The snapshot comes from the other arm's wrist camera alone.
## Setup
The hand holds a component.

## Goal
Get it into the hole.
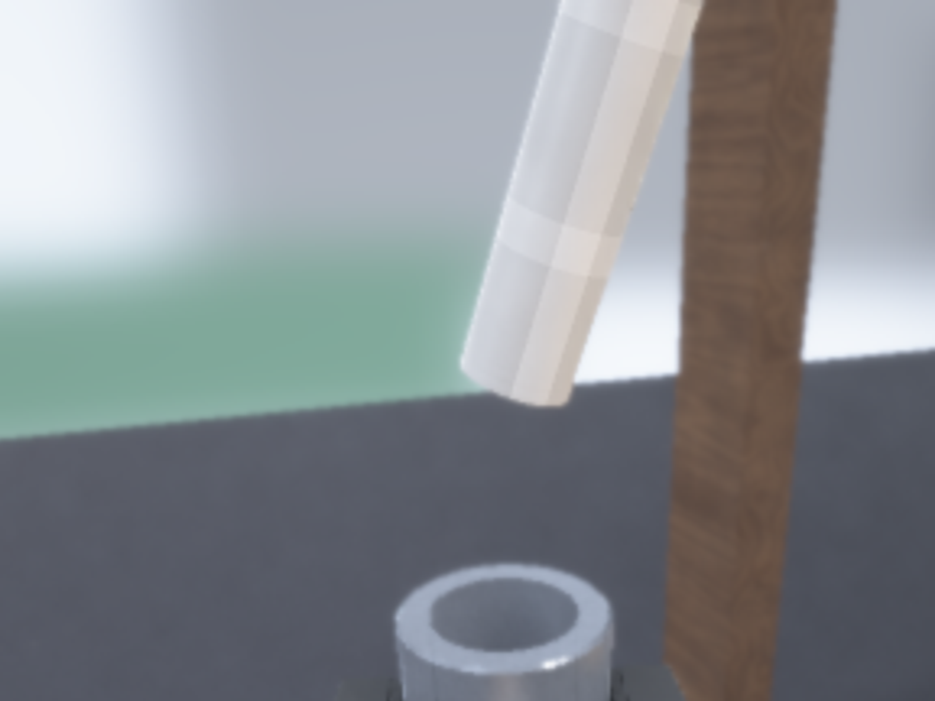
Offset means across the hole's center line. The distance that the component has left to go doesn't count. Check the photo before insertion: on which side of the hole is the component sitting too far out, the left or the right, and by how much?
The right, 1.9 mm
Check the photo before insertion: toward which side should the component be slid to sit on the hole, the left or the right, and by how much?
The left, 1.9 mm
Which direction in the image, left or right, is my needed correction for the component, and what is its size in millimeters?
Left, 1.9 mm
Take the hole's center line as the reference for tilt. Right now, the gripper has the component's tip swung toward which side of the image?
Left
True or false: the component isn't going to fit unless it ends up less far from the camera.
True
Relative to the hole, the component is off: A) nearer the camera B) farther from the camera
B
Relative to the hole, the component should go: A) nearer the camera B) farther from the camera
A
